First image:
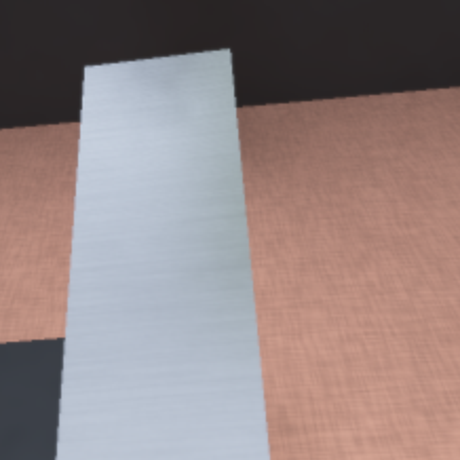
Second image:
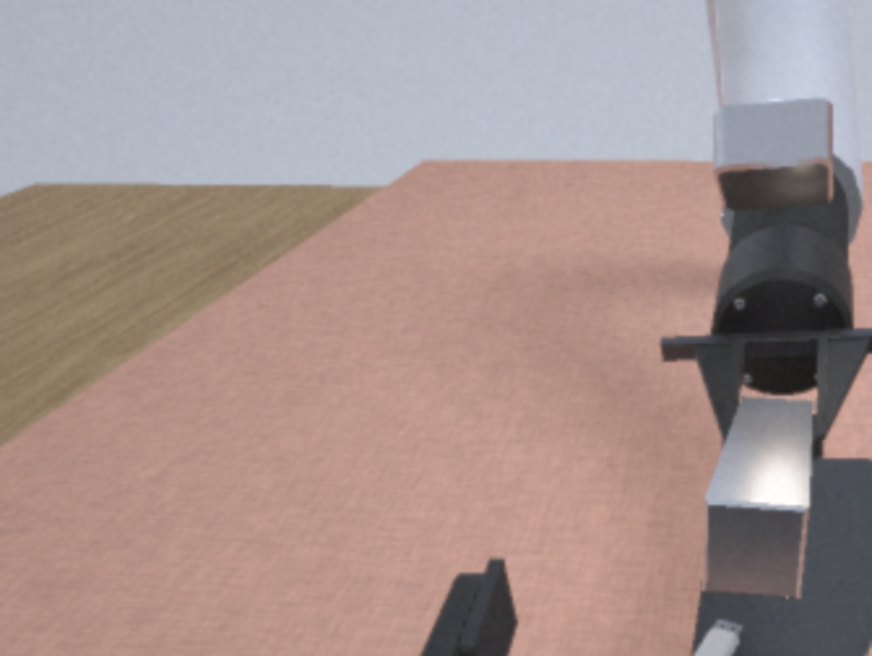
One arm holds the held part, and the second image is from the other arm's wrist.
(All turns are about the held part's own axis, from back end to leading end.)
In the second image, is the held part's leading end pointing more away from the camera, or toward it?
toward

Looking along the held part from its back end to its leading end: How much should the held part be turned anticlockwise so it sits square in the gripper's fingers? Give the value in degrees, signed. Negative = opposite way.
-5.6
